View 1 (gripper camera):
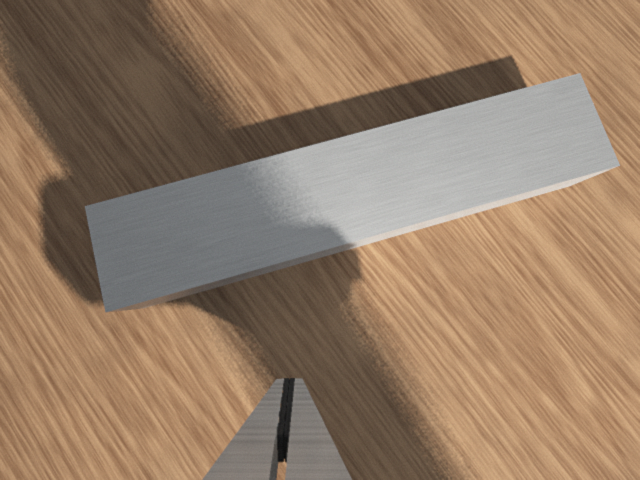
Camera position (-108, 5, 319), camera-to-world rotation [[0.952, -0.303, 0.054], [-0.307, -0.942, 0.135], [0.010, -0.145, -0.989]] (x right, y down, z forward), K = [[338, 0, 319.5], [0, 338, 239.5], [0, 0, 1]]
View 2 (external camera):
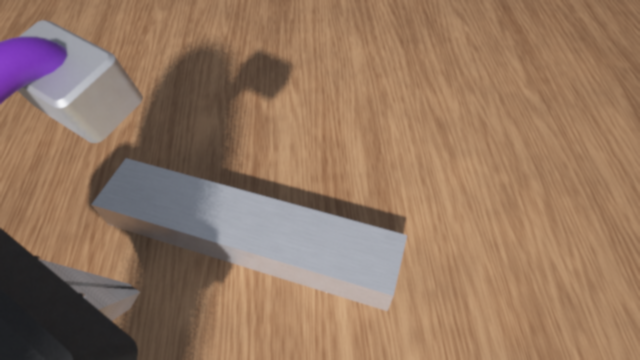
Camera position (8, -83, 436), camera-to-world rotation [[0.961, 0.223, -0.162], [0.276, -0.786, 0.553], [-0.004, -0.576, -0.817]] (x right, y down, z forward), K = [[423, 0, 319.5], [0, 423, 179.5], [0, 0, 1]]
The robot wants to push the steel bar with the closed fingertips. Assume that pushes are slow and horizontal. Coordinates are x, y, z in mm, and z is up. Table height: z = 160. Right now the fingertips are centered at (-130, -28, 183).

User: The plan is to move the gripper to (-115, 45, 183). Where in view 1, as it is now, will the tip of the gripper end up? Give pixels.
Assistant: (271, 202)

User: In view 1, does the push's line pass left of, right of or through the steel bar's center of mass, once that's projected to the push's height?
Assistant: Left of it

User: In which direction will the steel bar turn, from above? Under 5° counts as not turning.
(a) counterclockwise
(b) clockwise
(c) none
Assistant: b
